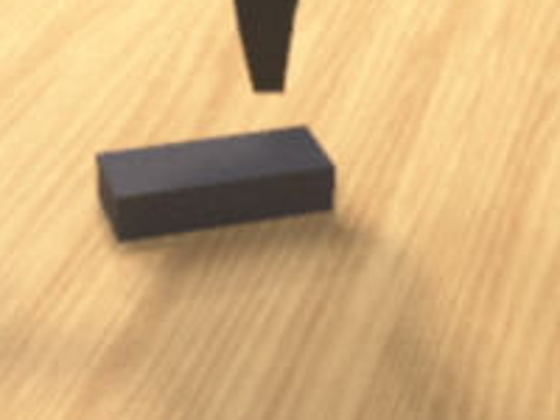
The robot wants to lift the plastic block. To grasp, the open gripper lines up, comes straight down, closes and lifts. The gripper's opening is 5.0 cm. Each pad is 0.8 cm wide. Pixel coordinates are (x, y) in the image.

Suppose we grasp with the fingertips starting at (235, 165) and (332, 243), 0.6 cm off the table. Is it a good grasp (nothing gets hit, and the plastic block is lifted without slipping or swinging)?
No.
